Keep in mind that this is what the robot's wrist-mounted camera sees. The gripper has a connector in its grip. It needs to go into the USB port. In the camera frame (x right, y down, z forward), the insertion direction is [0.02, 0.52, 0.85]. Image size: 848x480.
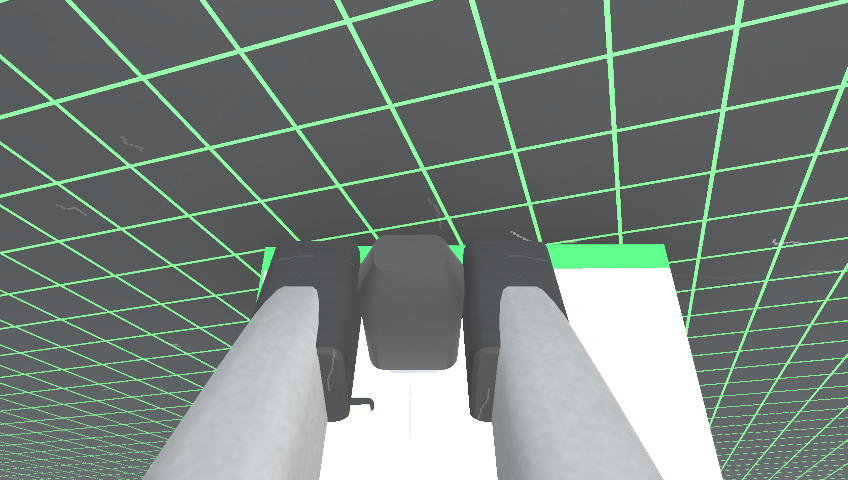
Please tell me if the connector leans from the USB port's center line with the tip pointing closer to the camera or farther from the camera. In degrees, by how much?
Closer, 3.7 degrees
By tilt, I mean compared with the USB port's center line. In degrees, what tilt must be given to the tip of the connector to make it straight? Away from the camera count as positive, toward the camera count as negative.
+3.7°
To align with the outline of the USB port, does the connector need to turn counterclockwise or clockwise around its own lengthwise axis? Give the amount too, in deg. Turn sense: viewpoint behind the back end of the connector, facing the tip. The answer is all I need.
Clockwise, 0.1 degrees
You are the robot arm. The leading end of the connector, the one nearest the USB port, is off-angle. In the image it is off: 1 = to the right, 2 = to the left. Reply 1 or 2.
2
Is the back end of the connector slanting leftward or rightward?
It slants rightward.
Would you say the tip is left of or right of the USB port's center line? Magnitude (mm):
Right, 11.8 mm
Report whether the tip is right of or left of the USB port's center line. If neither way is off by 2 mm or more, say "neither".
Right
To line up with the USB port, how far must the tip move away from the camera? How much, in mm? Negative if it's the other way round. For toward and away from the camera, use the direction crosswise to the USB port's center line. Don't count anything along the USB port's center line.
-0.2
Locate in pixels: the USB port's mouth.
(349, 405)
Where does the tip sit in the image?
(414, 366)
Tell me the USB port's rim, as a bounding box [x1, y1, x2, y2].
[324, 397, 374, 413]
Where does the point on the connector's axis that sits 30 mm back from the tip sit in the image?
(410, 261)
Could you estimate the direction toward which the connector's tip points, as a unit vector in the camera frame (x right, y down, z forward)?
[0.00, 0.58, 0.81]
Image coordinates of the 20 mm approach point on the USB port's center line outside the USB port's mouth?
(331, 365)
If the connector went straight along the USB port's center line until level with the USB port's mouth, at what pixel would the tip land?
(416, 385)
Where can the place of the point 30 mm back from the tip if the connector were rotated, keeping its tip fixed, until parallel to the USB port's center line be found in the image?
(406, 277)
